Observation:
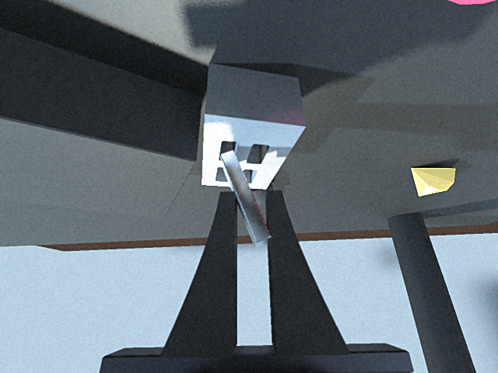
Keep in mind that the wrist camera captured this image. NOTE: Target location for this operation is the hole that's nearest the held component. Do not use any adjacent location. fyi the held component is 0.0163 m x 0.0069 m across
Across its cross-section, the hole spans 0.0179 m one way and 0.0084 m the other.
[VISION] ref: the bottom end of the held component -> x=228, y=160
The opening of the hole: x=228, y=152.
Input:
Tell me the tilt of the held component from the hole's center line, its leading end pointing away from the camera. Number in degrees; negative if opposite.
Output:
0
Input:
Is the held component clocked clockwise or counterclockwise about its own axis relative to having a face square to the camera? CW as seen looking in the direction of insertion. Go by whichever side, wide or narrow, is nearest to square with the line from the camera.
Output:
Clockwise
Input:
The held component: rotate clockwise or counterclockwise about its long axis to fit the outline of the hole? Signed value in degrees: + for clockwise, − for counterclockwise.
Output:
+12
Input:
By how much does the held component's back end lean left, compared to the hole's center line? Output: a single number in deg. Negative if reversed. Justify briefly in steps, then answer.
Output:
Leading end at x=228, y=160
30 mm back along its center line: x=251, y=214
If it were straight, that would be at x=226, y=218
The difference has a component of 24.1 px right
At about 2.26 px/mm, that's 24.1 / 2.26 = 10.7 mm
Its back end leans asin(10.7 / 30) = 21° that way, so its leading end points left
=> -21
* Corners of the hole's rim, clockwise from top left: x=221, y=140, x=239, y=142, x=234, y=162, x=218, y=160
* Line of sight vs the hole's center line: 56°
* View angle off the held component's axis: 61°
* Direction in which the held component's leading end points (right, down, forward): [-0.37, -0.85, 0.36]
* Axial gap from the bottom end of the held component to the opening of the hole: 2.7 mm
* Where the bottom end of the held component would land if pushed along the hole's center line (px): x=228, y=155
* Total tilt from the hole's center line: 21°
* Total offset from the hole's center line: 3.3 mm
